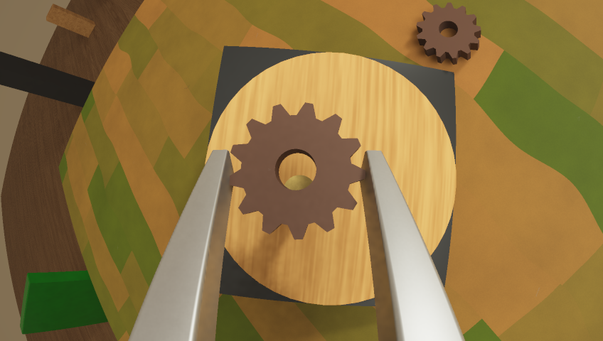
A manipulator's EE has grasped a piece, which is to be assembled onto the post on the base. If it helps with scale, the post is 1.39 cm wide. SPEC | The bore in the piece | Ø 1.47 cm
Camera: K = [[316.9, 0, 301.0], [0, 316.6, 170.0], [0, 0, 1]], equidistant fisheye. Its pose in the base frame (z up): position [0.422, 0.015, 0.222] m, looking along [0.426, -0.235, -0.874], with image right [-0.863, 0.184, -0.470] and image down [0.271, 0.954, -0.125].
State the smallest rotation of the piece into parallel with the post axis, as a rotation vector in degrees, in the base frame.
[-1, -4, 0]
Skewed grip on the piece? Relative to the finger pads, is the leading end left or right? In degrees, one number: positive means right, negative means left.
4
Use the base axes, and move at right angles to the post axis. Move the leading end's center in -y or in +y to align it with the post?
+y
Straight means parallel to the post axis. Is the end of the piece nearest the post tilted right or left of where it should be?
right
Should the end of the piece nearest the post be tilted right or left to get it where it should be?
left
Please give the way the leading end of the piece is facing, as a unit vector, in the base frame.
[0.40, -0.14, -0.91]
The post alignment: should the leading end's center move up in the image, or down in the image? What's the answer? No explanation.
Down
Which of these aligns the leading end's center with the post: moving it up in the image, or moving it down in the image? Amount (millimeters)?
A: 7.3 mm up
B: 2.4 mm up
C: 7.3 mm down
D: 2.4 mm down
C
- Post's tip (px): [299, 191]
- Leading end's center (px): [297, 171]
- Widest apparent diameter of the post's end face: 33 px
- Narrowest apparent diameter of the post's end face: 33 px
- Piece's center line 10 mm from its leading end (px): [295, 169]
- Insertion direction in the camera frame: [-0.01, 0.09, 1.00]
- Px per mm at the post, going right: 2.4
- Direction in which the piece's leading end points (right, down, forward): [0.06, 0.09, 0.99]
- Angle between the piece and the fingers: 55 degrees
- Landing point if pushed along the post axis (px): [297, 174]
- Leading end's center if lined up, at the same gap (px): [299, 190]
